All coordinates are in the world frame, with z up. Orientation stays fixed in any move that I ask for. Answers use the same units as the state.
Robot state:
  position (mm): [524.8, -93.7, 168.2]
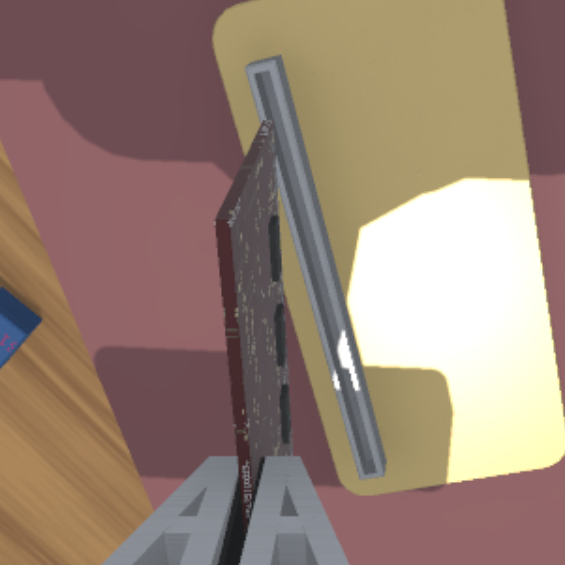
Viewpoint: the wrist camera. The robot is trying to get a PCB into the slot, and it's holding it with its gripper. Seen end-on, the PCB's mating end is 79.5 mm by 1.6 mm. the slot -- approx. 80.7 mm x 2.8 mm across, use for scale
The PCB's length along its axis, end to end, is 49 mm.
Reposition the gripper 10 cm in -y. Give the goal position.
[524.8, -193.7, 168.2]
